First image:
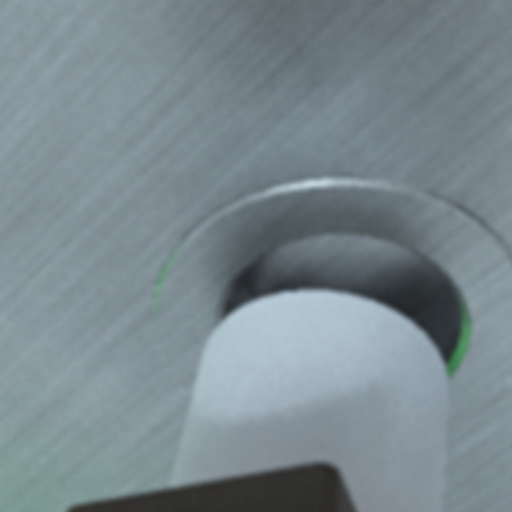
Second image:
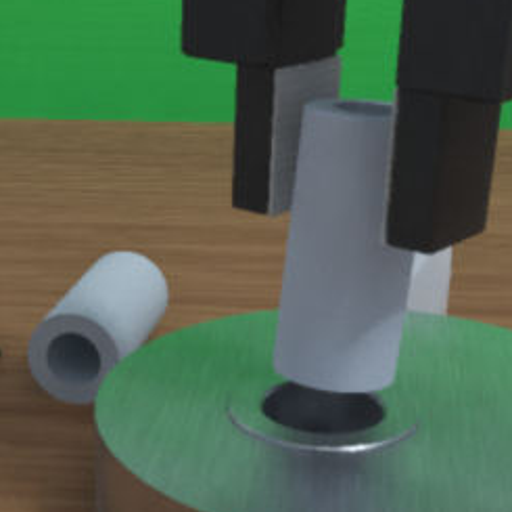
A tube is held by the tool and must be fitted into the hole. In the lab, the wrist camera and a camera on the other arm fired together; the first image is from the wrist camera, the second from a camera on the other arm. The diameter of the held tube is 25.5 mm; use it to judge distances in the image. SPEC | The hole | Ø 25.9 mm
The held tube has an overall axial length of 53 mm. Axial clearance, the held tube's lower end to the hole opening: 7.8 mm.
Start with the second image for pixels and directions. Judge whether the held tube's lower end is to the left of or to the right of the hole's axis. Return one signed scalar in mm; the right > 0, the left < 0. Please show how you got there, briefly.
Tip at (333, 369), hole at (322, 405)
Gap along the axis ≈ 7.8 mm
Pushed straight in, it lands at (330, 403)
Its miss has a component of 7.6 px to the right
Scale that way ≈ 4.74 px/mm
Offset = 7.6 / 4.74 = 1.6 mm
Answer: 1.6
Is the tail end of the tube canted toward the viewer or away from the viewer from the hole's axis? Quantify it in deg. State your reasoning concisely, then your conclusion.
If it were straight, the tube would be seen about 67° from end-on
It's seen about 70° from end-on
Its tail end leans 70 - 67 = 3° away from the viewer, so its tip points toward the viewer
Answer: 3 degrees away
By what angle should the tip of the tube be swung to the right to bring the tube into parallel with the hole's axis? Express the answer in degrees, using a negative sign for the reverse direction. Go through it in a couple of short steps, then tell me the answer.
Tip at (333, 369)
50 mm back along its center line: (368, 126)
If it were straight, that would be at (352, 127)
The difference has a component of 16.2 px to the right
At about 5.27 px/mm, that's 16.2 / 5.27 = 3.1 mm
Its tail end leans asin(3.1 / 50) = 4° that way, so its tip points to the left
Answer: 4
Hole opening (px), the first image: (342, 332)
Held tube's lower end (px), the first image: (324, 382)
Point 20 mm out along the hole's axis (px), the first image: (340, 477)
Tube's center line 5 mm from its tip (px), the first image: (319, 418)
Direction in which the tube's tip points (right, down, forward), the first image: [0.07, -0.66, 0.75]
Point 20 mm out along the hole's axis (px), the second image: (329, 316)
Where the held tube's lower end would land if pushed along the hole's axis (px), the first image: (326, 329)
